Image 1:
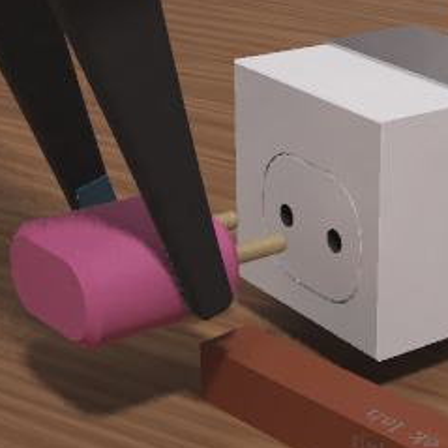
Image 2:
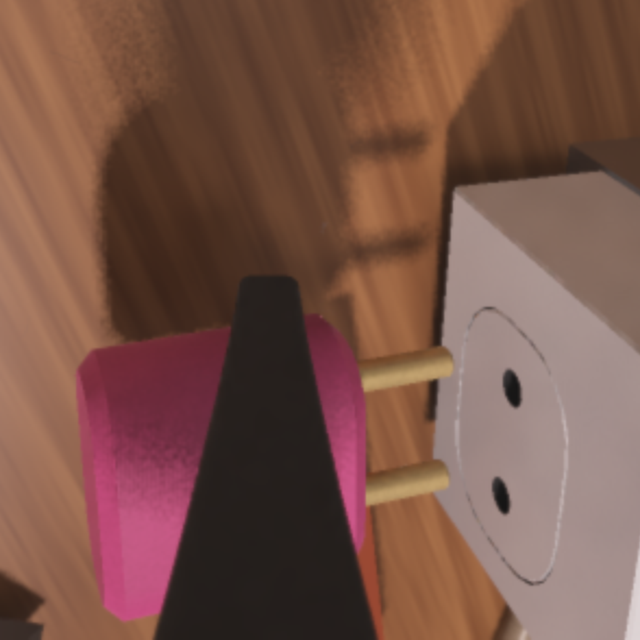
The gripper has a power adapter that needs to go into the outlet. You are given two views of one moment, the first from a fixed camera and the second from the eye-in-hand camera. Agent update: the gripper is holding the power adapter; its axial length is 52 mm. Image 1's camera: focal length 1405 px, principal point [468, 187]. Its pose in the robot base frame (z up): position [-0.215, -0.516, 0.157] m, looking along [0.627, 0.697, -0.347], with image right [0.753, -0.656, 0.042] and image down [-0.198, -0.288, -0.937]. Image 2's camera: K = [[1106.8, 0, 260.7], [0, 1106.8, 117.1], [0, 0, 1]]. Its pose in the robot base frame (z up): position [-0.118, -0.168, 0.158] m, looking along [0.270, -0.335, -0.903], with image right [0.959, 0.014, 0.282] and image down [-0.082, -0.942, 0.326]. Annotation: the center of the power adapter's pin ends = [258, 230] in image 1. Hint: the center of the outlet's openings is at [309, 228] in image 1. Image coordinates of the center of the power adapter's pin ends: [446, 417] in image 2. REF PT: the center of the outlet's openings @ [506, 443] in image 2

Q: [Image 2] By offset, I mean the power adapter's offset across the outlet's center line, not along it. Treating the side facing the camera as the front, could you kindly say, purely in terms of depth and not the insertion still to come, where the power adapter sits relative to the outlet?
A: In front of it
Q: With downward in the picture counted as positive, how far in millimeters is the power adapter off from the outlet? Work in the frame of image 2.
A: -5 mm
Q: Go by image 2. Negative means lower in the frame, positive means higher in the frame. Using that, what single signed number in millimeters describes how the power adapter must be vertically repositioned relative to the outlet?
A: -5 mm
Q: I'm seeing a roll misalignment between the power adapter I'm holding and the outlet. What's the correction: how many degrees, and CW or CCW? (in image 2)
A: 2° CW
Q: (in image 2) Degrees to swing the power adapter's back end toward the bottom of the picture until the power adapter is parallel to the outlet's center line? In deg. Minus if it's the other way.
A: -1
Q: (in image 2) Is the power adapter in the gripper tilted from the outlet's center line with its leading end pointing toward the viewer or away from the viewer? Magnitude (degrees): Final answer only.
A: toward, 1°
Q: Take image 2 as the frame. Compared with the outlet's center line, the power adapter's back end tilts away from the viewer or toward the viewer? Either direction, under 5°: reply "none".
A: none
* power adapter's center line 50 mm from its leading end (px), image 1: [56, 284]
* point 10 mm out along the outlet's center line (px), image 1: [273, 237]
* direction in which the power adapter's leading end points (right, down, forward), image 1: [0.73, -0.20, 0.65]
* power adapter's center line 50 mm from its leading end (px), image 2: [105, 484]
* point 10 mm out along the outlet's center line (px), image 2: [445, 453]
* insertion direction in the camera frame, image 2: [0.96, -0.08, 0.27]
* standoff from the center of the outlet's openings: 10 mm
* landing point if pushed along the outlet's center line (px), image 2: [509, 407]
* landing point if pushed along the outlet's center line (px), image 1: [294, 221]
